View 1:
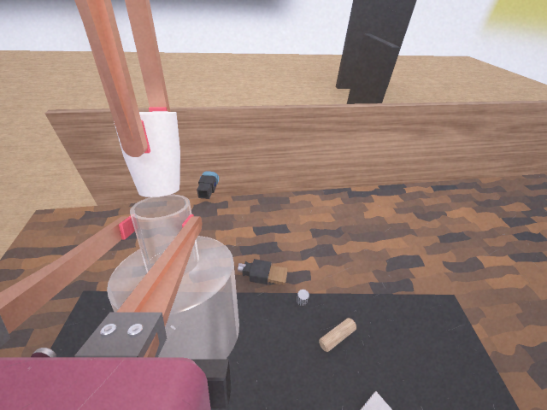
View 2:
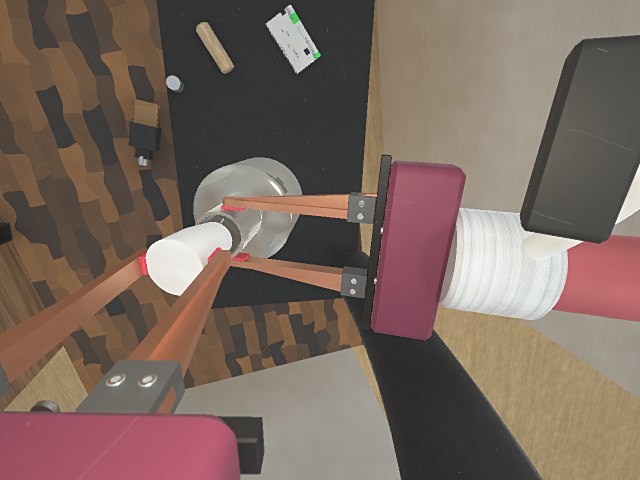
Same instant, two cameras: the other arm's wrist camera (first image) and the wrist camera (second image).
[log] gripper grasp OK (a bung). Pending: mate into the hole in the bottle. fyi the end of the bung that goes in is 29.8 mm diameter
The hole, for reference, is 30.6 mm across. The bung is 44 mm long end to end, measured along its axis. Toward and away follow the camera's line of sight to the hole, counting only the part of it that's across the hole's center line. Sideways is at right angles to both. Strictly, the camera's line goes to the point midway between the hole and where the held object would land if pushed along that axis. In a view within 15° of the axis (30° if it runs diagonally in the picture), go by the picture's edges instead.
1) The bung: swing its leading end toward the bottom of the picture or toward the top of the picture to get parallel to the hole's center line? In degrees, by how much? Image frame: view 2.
0.0°
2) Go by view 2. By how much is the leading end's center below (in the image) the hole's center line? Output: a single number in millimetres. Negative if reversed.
-2.4
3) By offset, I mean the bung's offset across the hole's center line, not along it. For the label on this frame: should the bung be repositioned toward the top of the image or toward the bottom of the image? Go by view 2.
Bottom
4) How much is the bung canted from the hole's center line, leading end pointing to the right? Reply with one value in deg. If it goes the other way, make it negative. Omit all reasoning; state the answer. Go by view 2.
4.2
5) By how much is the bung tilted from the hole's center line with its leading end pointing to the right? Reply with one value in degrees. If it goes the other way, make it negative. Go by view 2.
4.2
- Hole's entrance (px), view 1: (160, 205)
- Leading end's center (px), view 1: (159, 190)
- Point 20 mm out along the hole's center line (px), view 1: (154, 176)
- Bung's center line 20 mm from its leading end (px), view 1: (153, 157)
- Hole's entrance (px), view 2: (219, 236)
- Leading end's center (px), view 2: (215, 238)
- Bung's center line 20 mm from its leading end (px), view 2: (199, 250)
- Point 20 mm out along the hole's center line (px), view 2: (206, 246)
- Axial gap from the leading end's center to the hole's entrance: 11.7 mm
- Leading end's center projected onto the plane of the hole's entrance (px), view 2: (222, 232)
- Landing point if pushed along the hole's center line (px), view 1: (163, 207)
